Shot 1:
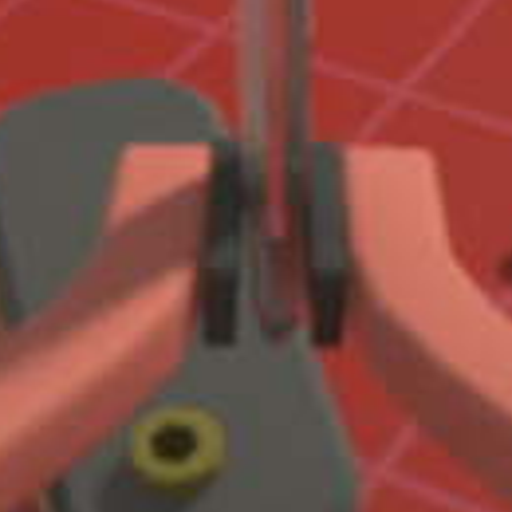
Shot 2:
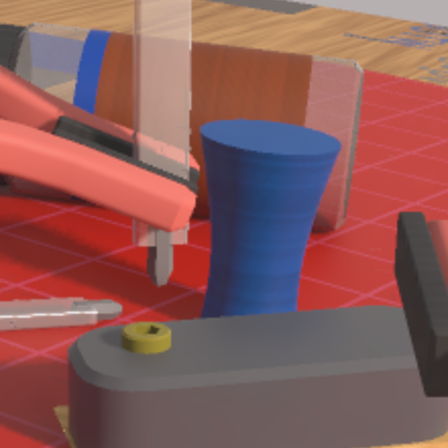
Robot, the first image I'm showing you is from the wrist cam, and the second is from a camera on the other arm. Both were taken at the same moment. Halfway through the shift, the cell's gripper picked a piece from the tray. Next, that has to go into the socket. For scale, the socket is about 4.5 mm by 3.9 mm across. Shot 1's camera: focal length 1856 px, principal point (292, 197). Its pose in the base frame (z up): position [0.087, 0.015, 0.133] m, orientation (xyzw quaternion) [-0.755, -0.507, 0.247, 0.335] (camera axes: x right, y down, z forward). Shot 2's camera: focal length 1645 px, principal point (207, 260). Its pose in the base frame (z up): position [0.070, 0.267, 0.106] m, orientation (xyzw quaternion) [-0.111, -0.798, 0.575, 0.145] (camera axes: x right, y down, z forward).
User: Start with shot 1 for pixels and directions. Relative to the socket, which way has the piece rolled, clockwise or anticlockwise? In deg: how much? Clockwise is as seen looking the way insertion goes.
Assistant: 0°
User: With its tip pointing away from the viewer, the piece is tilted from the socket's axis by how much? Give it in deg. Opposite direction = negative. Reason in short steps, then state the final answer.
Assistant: If it were straight, the piece would be seen about 40° from end-on
It's seen about 40° from end-on
Its tail end leans 40 - 40 = 0°
=> 0
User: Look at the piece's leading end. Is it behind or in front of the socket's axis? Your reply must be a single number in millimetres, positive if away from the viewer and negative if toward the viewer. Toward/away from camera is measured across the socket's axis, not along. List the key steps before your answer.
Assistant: Shot 1: tip at (277, 335), socket at (174, 443)
Shot 2: tip at (159, 283), socket at (146, 329)
Let g be the gap along the axis, d the offset away from shot 1's camera, and s the offset to the right in shot 1
s ≈ 8.8 mm
In shot 1 it looks 7.6 mm out along the axis: 0.6 g + 0.8 d - 0.04 s = 7.6
In shot 2 it looks 6.9 mm out along the axis: 0.93 g + 0.01 d - 0.36 s = 6.9
Solving: g = 10.8 mm, d = 1.8 mm
=> 1.8
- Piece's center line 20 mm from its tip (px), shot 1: (274, 155)
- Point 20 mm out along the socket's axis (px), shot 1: (159, 282)
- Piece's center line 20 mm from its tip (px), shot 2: (161, 154)
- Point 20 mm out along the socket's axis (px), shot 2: (147, 207)
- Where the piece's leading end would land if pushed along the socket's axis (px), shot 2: (159, 350)
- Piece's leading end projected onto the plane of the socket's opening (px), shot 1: (279, 418)
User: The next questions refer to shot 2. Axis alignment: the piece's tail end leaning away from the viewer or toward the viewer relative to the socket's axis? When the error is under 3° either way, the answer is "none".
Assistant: none
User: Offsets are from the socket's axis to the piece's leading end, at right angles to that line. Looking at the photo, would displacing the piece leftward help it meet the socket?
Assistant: Yes
